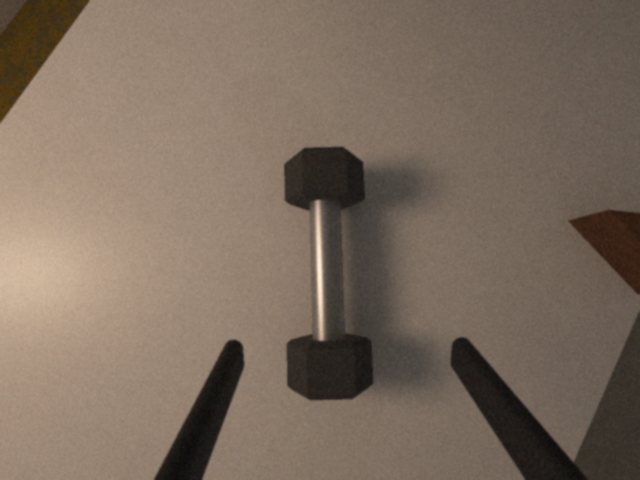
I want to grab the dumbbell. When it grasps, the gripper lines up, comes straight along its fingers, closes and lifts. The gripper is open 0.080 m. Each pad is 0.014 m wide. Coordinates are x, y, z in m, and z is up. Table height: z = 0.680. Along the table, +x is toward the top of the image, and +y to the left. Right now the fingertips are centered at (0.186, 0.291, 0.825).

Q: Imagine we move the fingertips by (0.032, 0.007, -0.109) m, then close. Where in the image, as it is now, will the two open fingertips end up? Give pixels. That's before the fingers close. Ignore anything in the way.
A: (269, 279) and (381, 278)

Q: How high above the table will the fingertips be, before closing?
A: 0.036 m

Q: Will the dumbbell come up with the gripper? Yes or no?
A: No

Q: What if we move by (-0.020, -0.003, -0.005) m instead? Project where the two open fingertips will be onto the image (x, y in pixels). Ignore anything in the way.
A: (252, 404) and (453, 402)

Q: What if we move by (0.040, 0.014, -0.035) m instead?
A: (233, 258) and (391, 257)

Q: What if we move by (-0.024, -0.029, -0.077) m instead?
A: (320, 370) and (452, 369)

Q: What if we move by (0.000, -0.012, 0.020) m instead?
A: (268, 366) and (509, 364)

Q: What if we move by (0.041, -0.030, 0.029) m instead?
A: (322, 239) and (570, 236)

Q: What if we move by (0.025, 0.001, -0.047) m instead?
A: (264, 289) and (414, 287)

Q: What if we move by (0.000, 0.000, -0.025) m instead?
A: (256, 344) and (430, 342)

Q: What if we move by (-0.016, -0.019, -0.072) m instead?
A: (302, 359) and (437, 358)
